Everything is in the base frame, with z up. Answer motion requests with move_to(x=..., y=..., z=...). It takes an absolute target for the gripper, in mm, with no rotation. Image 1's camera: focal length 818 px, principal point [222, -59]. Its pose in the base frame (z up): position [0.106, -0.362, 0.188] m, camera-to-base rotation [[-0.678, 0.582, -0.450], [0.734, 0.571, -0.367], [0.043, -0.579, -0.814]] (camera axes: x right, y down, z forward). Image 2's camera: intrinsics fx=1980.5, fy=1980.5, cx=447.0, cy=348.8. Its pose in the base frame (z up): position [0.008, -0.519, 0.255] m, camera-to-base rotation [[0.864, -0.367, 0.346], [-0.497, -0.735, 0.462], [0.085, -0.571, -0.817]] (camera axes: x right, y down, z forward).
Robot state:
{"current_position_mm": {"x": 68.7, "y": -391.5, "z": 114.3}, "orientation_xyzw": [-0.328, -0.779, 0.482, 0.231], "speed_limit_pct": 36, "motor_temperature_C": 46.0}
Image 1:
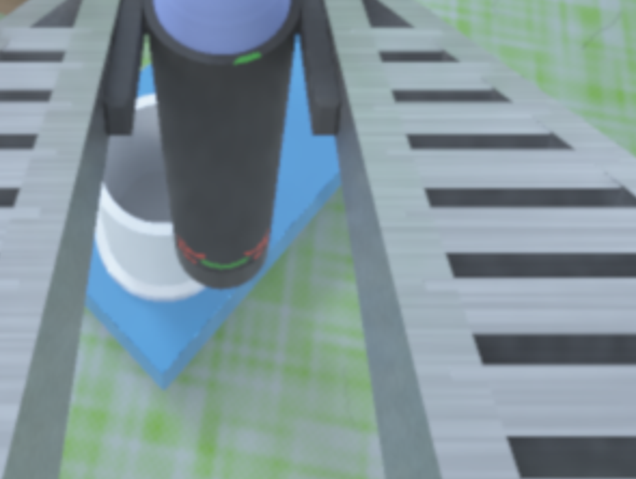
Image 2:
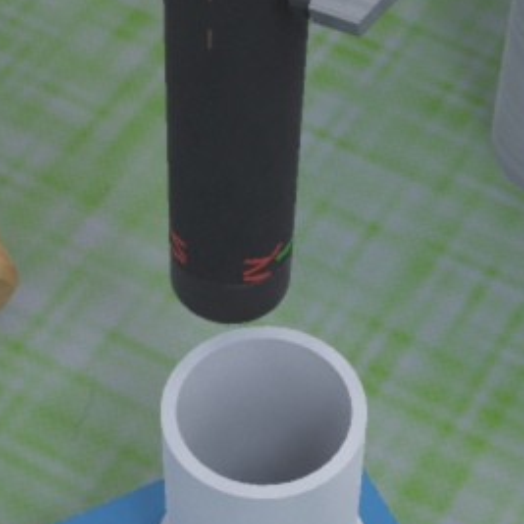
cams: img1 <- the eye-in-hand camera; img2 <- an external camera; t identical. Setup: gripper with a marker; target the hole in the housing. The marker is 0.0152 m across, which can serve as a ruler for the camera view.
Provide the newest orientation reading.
[-0.328, -0.779, 0.482, 0.231]

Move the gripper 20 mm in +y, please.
move_to(x=68.7, y=-371.5, z=114.3)

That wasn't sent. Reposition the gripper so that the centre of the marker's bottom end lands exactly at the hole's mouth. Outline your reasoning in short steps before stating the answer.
Now at {"x": 68.7, "y": -391.5, "z": 114.3}
Move by {"x": -4.0, "y": -17.5, "z": -4.0}
x: 68.7 - 4.0 = 64.7
y: -391.5 - 17.5 = -409.0
z: 114.3 - 4.0 = 110.3
Answer: move_to(x=64.7, y=-409.0, z=110.3)
